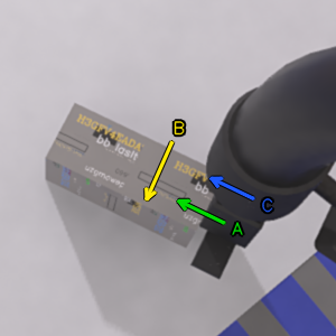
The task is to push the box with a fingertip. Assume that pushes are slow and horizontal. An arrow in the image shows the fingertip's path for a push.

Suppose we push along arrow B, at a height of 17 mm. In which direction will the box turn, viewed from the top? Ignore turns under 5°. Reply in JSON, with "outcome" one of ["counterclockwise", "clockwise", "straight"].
{"outcome": "clockwise"}
